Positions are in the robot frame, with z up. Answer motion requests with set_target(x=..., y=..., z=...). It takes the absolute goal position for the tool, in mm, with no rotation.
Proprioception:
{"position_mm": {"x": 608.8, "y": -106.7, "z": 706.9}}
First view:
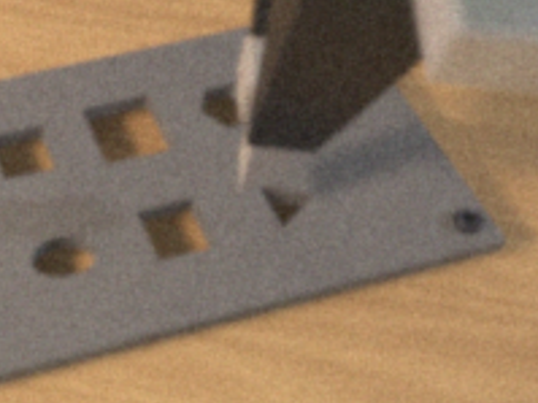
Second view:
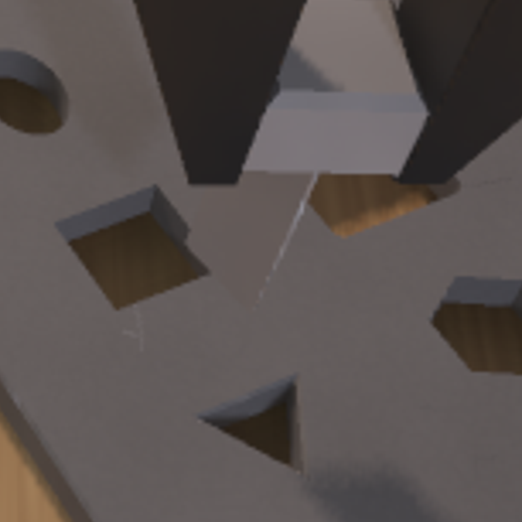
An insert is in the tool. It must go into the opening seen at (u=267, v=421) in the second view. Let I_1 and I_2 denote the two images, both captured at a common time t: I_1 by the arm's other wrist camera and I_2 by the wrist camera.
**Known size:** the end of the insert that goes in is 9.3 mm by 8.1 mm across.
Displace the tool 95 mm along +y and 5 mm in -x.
set_target(x=603.8, y=-11.7, z=706.9)
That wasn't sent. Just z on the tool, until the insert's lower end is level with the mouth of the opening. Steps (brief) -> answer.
Now at {"x": 608.8, "y": -106.7, "z": 706.9}
Move by {"x": 0.0, "y": 0.0, "z": -11.8}
x: 608.8 + 0.0 = 608.8
y: -106.7 + 0.0 = -106.7
z: 706.9 - 11.8 = 695.1
Answer: set_target(x=608.8, y=-106.7, z=695.1)
